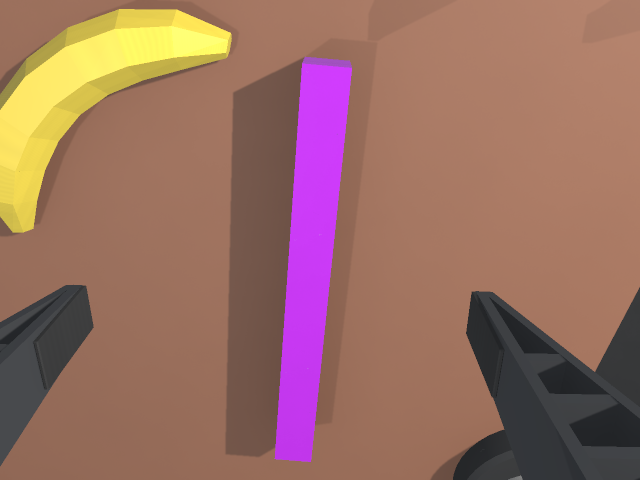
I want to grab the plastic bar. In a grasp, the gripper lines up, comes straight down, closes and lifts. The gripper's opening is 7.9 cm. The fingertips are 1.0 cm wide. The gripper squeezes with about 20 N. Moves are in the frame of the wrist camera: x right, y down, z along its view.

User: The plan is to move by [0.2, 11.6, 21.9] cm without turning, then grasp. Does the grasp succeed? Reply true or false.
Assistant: false
